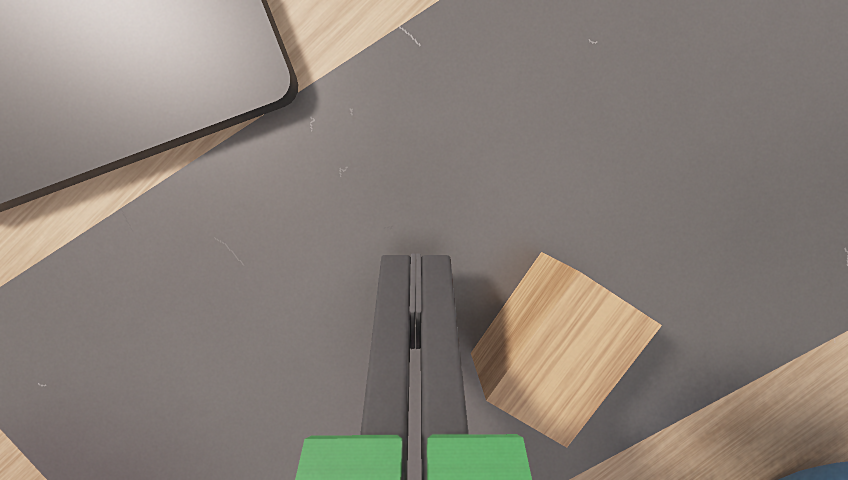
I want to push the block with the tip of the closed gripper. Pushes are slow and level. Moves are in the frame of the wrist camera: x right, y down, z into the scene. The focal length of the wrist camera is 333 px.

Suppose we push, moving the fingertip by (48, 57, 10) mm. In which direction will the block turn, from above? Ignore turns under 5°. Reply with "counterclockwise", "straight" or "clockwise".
counterclockwise

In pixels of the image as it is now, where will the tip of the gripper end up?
(528, 403)
